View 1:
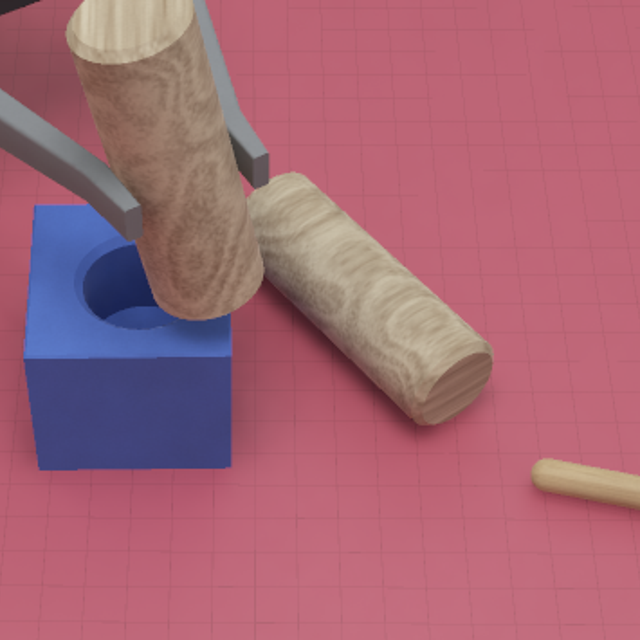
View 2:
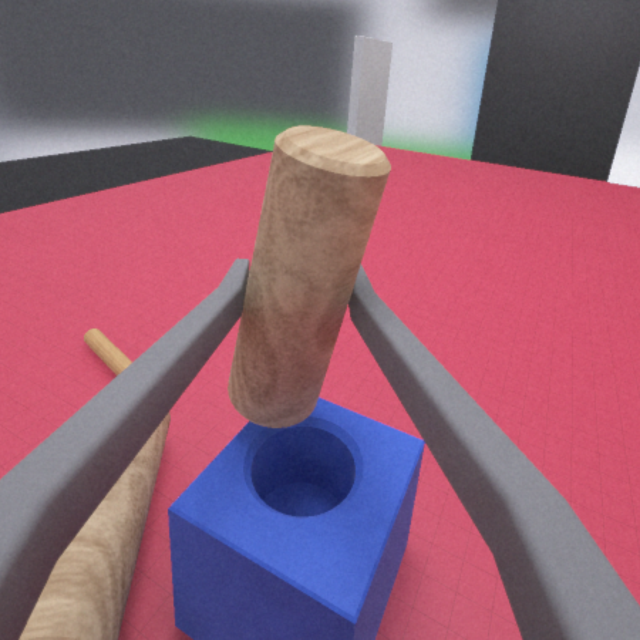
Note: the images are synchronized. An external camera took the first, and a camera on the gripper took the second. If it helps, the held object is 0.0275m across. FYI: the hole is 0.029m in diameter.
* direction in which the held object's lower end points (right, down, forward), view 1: [0.22, 0.60, 0.77]
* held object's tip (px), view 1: [209, 283]
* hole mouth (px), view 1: [140, 280]
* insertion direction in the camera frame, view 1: [0.02, 0.59, 0.81]
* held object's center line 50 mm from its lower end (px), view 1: [161, 125]
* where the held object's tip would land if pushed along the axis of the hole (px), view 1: [209, 308]
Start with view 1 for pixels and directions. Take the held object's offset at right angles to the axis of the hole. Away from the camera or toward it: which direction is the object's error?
Toward the camera.
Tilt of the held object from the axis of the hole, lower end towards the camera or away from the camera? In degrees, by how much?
towards, 2°
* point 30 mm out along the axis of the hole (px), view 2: [310, 371]
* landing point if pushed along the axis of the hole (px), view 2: [272, 415]
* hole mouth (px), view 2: [304, 461]
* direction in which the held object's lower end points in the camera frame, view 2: [-0.24, 0.88, 0.41]
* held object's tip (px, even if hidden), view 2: [272, 392]
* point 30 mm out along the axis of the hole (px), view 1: [135, 191]
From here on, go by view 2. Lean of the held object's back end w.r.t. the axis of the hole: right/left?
right
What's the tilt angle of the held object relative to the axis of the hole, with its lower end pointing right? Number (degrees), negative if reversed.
-9
